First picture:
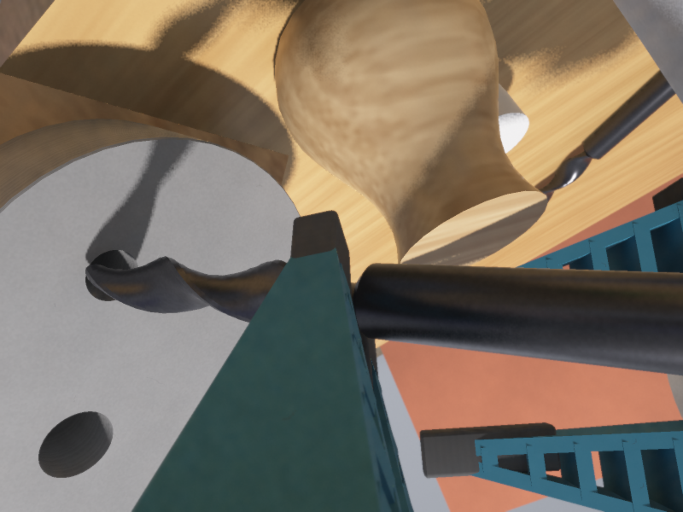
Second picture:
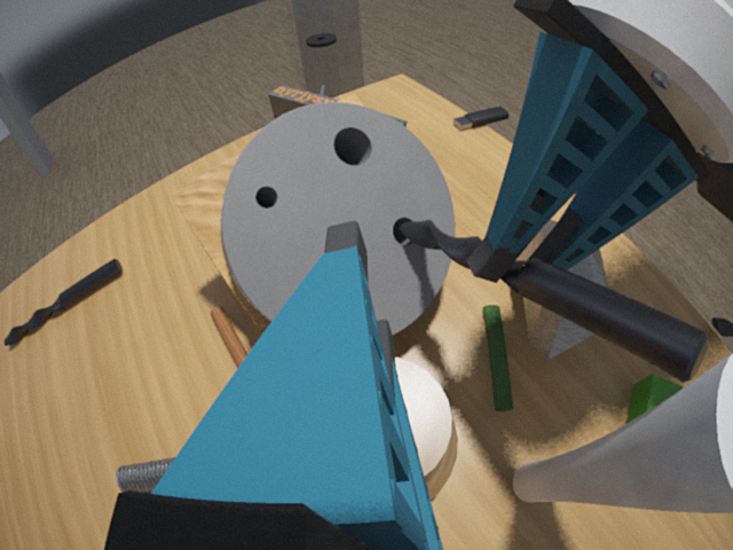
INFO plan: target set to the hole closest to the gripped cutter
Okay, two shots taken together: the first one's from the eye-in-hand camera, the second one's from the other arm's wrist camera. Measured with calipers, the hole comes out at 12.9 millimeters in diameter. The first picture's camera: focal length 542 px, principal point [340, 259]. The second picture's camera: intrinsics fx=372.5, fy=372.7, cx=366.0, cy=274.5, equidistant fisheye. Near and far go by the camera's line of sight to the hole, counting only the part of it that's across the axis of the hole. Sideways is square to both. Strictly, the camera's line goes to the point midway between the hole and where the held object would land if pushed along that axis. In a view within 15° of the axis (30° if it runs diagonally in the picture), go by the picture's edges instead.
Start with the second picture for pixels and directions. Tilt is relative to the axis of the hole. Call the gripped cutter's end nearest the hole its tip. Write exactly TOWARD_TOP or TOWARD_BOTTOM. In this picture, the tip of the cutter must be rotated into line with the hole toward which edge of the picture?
TOWARD_BOTTOM
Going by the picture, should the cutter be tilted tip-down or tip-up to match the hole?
tip-down
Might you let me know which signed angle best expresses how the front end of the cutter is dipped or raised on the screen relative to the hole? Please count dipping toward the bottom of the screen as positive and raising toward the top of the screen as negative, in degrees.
-18°
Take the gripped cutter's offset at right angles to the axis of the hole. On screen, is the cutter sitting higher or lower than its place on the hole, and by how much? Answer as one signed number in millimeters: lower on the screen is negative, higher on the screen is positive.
+1.3 mm
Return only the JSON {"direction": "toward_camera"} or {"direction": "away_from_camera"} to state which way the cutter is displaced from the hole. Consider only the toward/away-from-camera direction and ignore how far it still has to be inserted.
{"direction": "away_from_camera"}
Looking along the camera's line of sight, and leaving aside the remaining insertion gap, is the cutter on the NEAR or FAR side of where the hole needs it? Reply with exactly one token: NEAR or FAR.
FAR
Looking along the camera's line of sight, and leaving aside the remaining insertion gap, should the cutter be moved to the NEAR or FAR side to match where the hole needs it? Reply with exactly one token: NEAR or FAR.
NEAR
